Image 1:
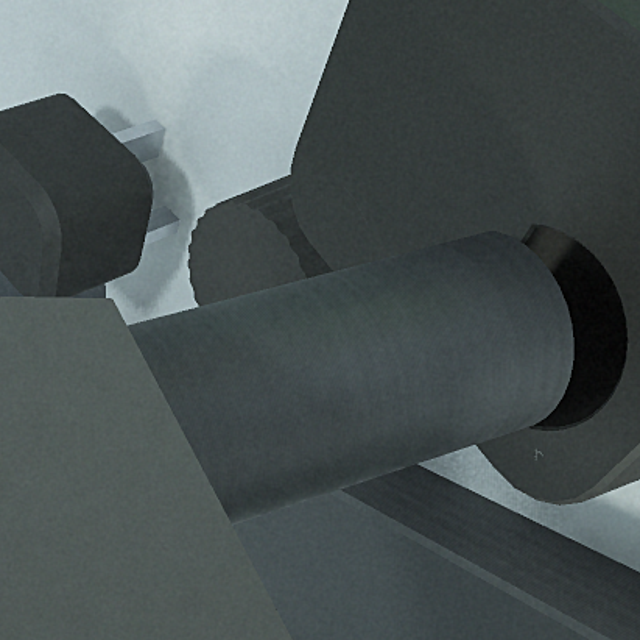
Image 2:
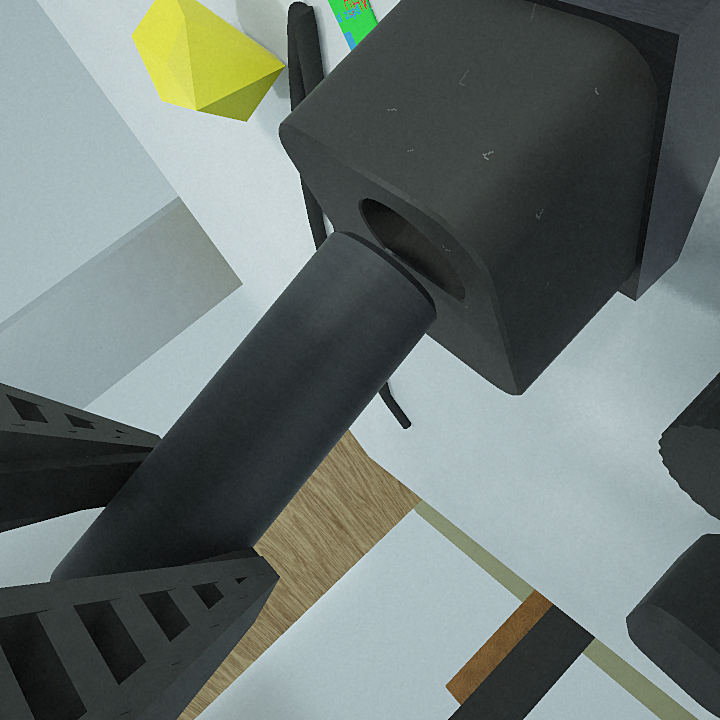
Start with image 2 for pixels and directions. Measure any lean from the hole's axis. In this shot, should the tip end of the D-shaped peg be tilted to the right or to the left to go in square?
It should be tilted to the right.

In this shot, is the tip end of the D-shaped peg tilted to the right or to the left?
It's tilted to the left.

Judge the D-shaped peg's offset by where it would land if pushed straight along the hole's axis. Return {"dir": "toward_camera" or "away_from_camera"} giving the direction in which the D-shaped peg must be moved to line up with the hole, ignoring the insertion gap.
{"dir": "toward_camera"}
